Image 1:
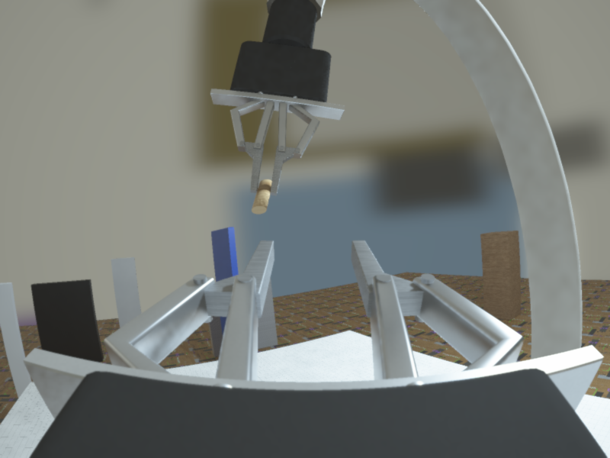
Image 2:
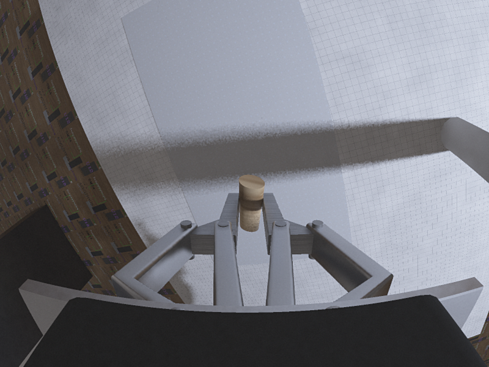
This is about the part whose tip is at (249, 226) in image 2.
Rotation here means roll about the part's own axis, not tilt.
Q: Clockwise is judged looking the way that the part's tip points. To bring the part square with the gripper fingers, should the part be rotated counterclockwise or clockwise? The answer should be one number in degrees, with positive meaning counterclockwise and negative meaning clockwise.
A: 14.8

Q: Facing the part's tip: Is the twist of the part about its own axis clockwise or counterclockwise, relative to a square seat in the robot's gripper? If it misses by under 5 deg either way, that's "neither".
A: counterclockwise

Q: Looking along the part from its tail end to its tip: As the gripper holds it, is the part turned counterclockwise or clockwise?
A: clockwise
